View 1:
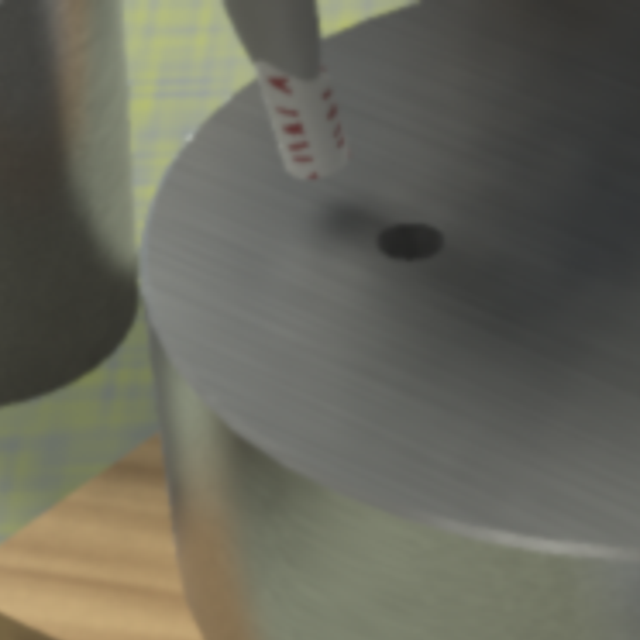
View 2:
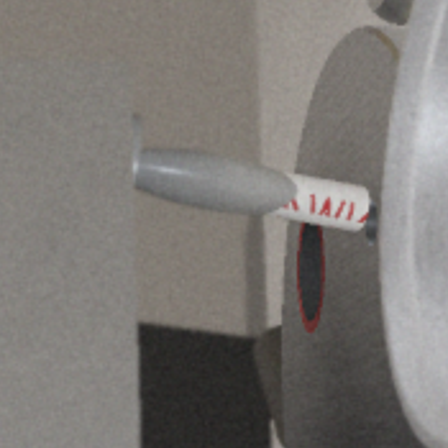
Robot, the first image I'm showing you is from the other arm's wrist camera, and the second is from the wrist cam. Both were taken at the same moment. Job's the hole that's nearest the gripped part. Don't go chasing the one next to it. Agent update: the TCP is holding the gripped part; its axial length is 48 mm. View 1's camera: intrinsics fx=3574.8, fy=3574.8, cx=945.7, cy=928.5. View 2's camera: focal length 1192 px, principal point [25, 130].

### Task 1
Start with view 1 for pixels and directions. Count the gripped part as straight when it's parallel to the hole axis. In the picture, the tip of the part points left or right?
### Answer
right
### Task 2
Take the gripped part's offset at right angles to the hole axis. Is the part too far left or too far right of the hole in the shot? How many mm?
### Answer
Left, 7 mm
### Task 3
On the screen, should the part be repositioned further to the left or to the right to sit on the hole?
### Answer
It should be repositioned further to the right.
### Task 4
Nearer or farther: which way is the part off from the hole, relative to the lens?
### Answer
Farther
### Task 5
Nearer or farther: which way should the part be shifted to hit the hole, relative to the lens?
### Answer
Nearer
